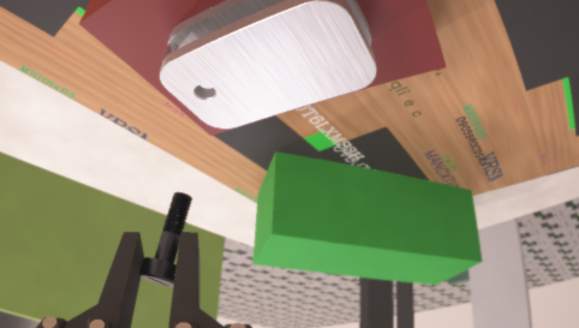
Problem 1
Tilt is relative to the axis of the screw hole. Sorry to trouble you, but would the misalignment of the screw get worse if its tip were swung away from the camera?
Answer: No
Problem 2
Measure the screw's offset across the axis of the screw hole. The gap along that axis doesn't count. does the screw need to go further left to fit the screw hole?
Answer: no
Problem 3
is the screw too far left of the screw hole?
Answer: yes
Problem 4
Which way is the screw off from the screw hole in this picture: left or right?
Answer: left
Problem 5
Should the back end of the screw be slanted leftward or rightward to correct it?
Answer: It should be slanted rightward.
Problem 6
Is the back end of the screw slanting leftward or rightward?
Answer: It slants leftward.
